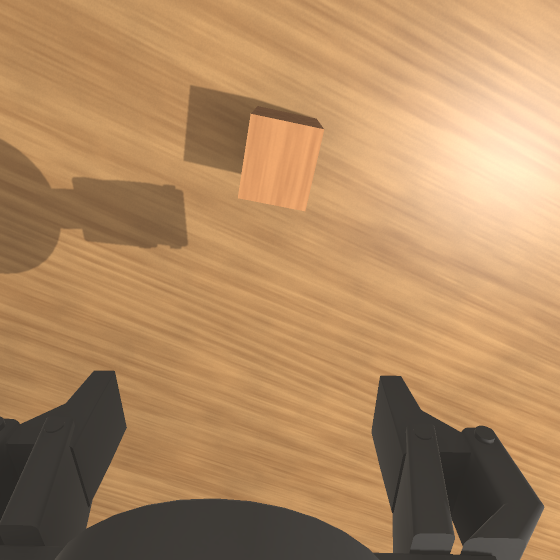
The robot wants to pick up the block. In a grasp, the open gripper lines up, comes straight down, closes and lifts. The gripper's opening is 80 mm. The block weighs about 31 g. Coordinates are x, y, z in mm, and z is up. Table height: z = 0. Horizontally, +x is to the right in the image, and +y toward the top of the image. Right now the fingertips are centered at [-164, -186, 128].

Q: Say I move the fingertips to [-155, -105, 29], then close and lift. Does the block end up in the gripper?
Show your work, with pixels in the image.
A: Open fingertips: [187, 101] and [368, 104]
Their height above the table: 29 mm
Way in: clear.
The fingers overlap it by 18 mm from their tips.
Width at the pads: 30 mm
Once gripped, the pads press on it head-on.
Weight: about 31 g
Center of mass: [280, 155], 17 mm horizontally from the middle of where it's gripped
The pads can hold that.
Answer: Yes

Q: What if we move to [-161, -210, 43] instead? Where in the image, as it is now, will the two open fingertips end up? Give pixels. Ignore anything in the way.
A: [190, 321] and [343, 323]

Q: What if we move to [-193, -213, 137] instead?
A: [35, 482] and [280, 487]
